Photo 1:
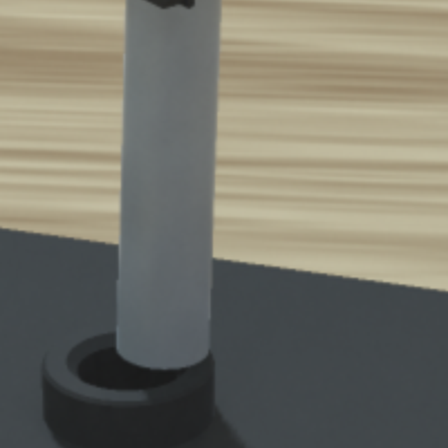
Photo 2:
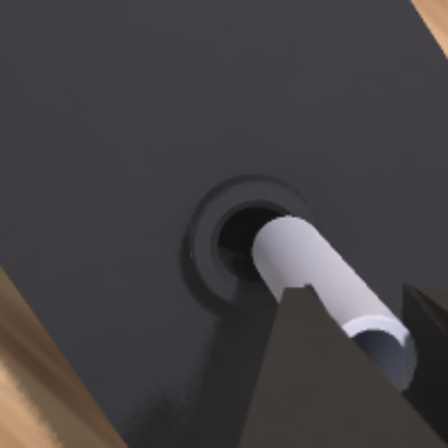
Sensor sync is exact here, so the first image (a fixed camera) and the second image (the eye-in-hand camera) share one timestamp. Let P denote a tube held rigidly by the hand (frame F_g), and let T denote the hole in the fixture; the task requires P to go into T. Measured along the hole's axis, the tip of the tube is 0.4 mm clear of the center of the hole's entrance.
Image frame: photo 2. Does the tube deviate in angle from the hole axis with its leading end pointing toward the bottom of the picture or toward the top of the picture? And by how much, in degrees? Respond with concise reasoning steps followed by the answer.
Leading end at (287, 251)
30 mm back along its center line: (332, 309)
If it were straight, that would be at (320, 309)
The difference has a component of 0.3 px toward the bottom of the picture
At about 8.56 px/mm, that's 0.3 / 8.56 = 0.0 mm
Its rear end leans asin(0.0 / 30) = 0° that way
=> 0°
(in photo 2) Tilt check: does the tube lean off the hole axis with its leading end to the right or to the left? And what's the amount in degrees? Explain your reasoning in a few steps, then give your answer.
Leading end at (287, 251)
30 mm back along its center line: (332, 309)
If it were straight, that would be at (320, 309)
The difference has a component of 11.6 px to the right
At about 8.8 px/mm, that's 11.6 / 8.8 = 1.3 mm
Its rear end leans asin(1.3 / 30) = 2° that way, so its leading end points to the left
=> Left, 2°
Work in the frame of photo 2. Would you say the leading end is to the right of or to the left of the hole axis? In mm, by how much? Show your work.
Leading end at (287, 251), hole at (257, 246)
Gap along the axis ≈ 0.4 mm
Pushed straight in, it lands at (287, 250)
Its miss has a component of 30.0 px to the right
Scale that way ≈ 7.45 px/mm
Offset = 30.0 / 7.45 = 4.0 mm
=> Right, 4.0 mm
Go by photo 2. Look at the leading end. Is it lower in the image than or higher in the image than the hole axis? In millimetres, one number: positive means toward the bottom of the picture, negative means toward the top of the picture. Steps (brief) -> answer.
Leading end at (287, 251), hole at (257, 246)
Gap along the axis ≈ 0.4 mm
Pushed straight in, it lands at (287, 250)
Its miss has a component of 4.2 px toward the bottom of the picture
Scale that way ≈ 7.29 px/mm
Offset = 4.2 / 7.29 = 0.6 mm
=> 0.6
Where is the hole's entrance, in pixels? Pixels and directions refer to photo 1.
(128, 360)
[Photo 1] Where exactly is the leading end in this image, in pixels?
(162, 347)
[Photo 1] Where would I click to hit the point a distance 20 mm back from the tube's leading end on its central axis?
(168, 169)
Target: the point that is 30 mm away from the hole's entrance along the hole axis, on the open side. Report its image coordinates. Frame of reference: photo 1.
(124, 92)
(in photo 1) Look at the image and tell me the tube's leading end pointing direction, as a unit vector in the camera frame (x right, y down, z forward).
[-0.02, 0.90, 0.43]
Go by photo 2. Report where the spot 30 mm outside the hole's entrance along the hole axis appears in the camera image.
(285, 303)
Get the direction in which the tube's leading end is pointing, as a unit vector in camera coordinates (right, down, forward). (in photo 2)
[-0.04, -0.15, 0.99]
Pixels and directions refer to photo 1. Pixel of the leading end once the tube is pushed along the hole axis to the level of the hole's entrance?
(162, 350)
